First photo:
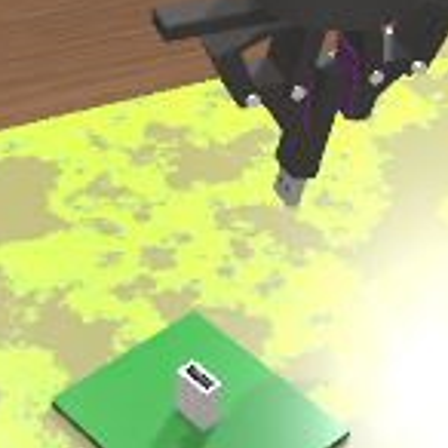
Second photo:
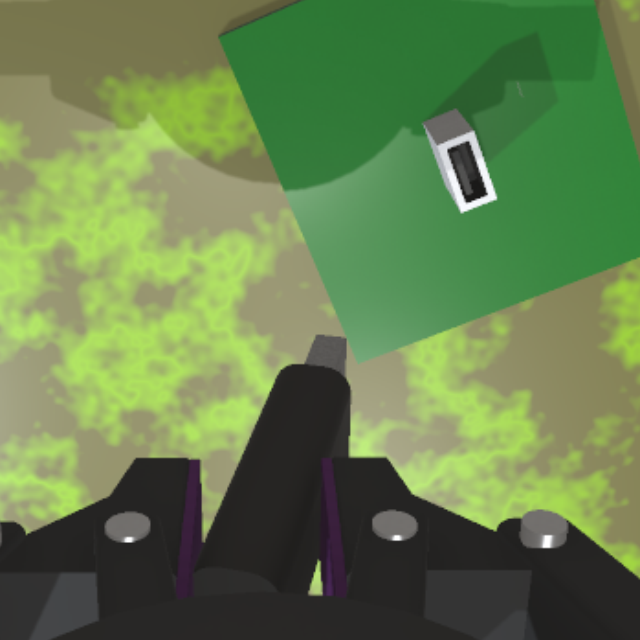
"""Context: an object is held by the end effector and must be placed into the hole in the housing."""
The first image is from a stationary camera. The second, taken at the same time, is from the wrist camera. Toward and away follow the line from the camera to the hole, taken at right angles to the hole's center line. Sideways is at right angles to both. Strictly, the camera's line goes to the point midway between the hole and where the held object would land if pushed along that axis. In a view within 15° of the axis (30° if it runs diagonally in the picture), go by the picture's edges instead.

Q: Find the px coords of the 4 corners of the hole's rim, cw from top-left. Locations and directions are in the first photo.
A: (183, 370), (192, 364), (215, 383), (206, 389)
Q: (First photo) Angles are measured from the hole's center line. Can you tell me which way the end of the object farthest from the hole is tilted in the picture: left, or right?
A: Right
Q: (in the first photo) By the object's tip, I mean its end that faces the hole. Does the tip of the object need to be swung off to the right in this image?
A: Yes.
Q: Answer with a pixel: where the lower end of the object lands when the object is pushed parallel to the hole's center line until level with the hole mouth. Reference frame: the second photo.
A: (309, 221)
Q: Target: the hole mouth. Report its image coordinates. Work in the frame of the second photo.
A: (467, 172)
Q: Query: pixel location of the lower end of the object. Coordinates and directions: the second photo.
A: (330, 370)
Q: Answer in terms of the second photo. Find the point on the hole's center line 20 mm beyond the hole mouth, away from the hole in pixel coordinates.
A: (487, 201)
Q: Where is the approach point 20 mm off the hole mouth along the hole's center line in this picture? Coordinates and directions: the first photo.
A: (201, 338)
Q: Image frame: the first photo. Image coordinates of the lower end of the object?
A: (285, 198)
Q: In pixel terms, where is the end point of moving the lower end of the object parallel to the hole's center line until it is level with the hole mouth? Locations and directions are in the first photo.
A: (269, 339)
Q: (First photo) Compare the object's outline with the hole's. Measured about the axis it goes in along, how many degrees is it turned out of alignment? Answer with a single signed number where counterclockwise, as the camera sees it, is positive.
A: -23 degrees
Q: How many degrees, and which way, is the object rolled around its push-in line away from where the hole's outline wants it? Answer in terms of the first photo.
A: 23° clockwise.
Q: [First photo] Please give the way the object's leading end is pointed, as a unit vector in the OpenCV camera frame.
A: [-0.16, 0.86, 0.49]
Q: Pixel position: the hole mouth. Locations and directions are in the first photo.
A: (199, 377)
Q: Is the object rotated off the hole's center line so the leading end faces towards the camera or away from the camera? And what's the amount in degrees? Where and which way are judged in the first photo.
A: Towards, 13°
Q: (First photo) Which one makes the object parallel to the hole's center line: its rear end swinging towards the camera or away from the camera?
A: Towards
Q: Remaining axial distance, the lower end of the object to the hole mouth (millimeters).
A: 70 mm
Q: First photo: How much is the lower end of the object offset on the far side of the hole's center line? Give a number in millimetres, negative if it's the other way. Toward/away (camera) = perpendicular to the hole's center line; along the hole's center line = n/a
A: 23
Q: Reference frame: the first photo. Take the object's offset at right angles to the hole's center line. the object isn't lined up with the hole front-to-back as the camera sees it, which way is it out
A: back, away from the camera
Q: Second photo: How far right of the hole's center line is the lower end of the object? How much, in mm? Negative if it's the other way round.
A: -33
